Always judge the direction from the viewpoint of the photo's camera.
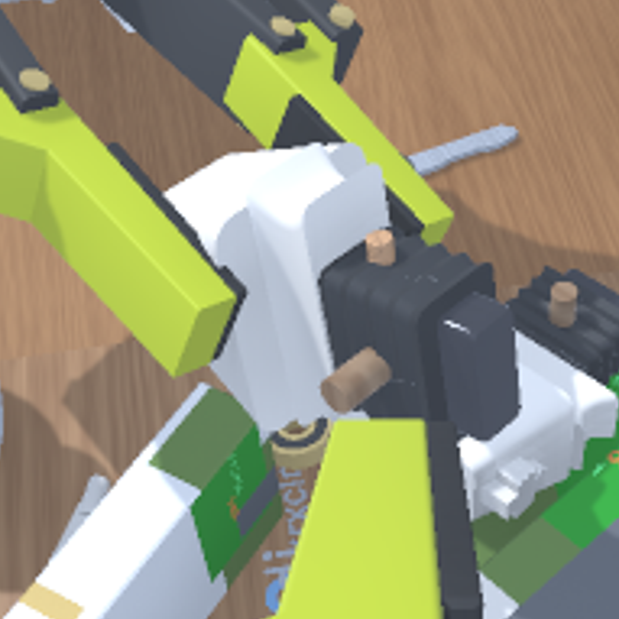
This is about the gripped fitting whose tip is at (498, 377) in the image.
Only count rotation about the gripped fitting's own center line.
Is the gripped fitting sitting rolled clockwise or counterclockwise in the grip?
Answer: Counterclockwise
